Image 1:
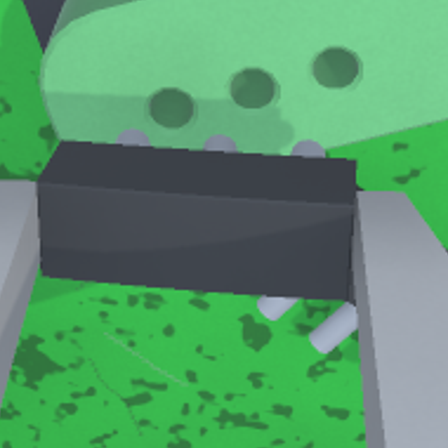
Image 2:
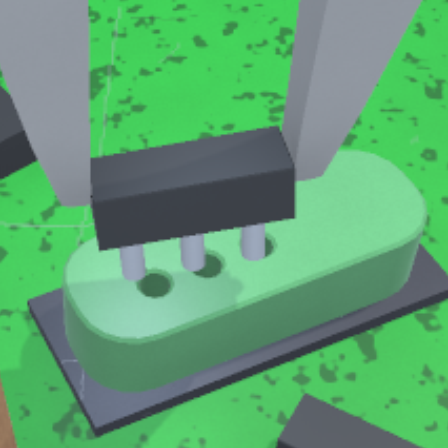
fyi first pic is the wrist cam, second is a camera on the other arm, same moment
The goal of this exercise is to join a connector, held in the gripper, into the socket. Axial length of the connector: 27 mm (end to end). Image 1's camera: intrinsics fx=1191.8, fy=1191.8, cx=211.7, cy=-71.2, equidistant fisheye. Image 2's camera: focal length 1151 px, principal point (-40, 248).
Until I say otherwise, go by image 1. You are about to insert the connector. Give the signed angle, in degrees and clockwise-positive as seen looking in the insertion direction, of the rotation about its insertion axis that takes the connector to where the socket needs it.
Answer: -17°
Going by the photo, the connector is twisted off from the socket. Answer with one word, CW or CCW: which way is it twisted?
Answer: CW
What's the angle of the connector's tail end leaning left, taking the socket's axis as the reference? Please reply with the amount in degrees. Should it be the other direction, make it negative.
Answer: 5
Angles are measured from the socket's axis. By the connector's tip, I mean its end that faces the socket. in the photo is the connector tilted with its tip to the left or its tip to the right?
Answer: right
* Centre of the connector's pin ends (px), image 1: (220, 150)
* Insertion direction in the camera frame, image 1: [0.05, -0.36, 0.93]
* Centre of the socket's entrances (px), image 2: (206, 263)
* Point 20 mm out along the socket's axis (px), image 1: (248, 168)
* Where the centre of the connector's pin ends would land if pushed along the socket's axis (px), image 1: (222, 123)
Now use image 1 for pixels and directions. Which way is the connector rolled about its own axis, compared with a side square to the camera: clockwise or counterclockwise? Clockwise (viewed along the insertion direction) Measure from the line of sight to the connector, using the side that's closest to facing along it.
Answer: Counterclockwise
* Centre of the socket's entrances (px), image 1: (252, 91)
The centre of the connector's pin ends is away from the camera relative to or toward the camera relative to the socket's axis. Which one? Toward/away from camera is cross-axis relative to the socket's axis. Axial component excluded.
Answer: Away
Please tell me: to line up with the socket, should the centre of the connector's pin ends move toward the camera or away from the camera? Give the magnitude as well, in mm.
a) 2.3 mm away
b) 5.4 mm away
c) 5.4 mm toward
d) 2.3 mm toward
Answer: c
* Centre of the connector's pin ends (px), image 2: (193, 262)
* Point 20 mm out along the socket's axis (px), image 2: (212, 199)
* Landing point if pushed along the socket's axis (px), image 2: (191, 285)
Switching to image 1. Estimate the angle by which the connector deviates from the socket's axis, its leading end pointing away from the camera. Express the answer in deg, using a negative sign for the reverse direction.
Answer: 6
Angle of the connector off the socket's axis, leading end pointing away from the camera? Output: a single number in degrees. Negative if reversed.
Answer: 6
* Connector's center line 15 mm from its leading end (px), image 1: (205, 200)
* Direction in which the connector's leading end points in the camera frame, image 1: [0.13, -0.25, 0.96]
